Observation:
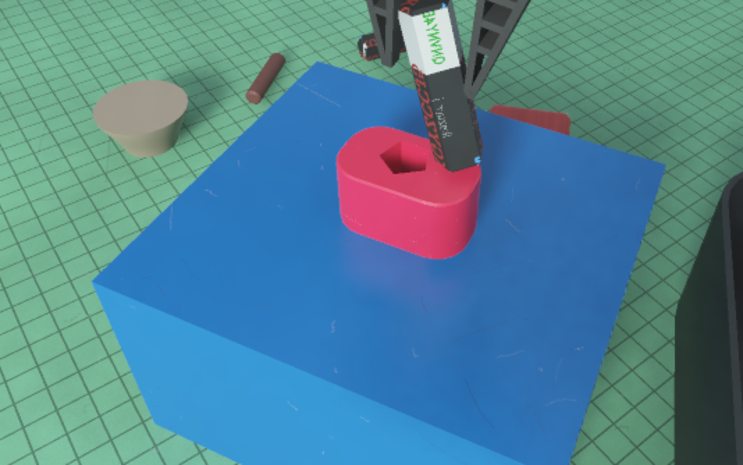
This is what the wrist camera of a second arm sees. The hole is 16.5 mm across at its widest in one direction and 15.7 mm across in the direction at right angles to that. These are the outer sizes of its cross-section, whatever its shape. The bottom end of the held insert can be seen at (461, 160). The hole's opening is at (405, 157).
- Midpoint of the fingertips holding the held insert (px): (430, 77)
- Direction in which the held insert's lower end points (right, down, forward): [0.20, 0.83, 0.53]
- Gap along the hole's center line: 2 mm
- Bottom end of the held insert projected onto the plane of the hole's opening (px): (461, 164)

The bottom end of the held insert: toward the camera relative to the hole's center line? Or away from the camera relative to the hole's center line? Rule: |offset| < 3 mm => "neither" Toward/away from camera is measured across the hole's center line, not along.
neither

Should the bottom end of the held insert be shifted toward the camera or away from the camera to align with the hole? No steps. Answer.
Away

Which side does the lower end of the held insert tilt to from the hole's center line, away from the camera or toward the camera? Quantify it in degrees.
Toward, 10.3 degrees

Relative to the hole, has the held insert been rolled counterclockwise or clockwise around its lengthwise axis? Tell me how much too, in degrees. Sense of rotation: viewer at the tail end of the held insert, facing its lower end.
0.0 degrees

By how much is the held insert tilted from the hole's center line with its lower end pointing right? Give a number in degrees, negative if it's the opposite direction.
14.0

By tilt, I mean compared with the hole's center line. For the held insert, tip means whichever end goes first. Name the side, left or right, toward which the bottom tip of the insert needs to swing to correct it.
left
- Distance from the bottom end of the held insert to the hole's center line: 18 mm
